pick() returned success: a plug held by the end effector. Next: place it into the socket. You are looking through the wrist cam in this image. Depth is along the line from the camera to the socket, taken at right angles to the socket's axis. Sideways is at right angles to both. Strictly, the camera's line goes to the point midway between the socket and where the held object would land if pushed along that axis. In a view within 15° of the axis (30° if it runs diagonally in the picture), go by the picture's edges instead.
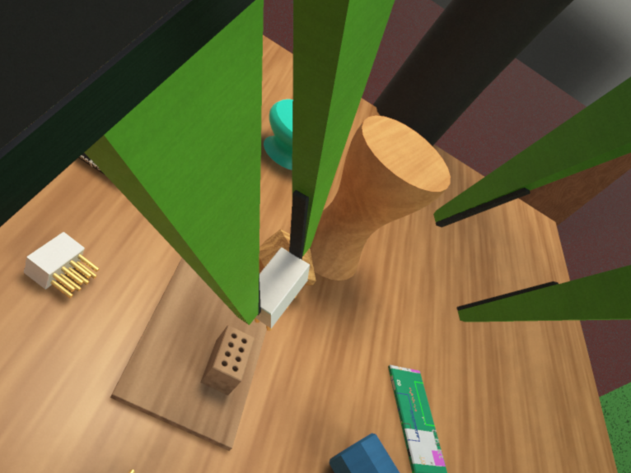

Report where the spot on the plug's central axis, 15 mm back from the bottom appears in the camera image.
x=276, y=289
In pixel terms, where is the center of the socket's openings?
x=234, y=351
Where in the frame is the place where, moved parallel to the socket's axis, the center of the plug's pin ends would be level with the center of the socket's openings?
x=224, y=368
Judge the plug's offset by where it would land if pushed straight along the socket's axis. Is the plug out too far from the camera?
No
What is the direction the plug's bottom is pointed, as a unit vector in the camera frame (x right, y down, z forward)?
[0.00, 0.46, 0.89]
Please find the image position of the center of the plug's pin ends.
x=275, y=307
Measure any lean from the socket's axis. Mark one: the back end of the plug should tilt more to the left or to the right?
right
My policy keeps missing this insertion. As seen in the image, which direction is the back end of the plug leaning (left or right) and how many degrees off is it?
Left, 14 degrees
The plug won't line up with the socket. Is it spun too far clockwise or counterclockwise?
It's spun 19° too far clockwise.
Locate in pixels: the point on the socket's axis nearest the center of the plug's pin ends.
x=285, y=290
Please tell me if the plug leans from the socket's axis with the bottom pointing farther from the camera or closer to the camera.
farther
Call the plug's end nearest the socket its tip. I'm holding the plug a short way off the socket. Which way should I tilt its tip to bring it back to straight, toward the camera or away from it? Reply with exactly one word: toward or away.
toward
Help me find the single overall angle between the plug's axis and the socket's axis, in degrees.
29
